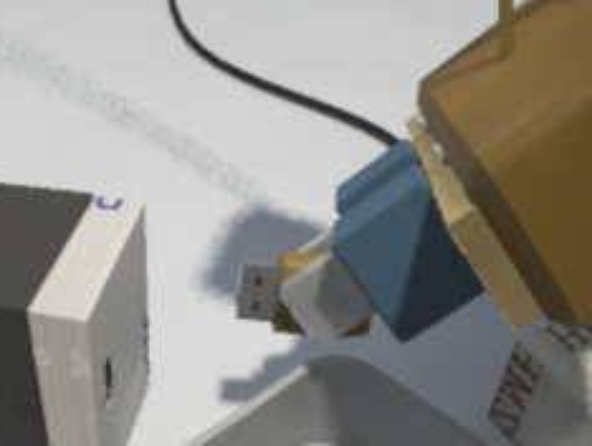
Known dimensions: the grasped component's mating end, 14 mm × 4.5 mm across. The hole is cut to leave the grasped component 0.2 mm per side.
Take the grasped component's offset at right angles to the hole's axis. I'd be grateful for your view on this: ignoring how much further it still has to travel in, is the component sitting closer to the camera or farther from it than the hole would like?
farther

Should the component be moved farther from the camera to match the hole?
No

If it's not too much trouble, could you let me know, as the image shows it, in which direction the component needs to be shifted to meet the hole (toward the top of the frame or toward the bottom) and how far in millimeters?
Toward the bottom of the frame, 26.1 mm

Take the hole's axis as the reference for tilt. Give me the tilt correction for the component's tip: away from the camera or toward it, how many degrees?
Away from the camera, 9.3°
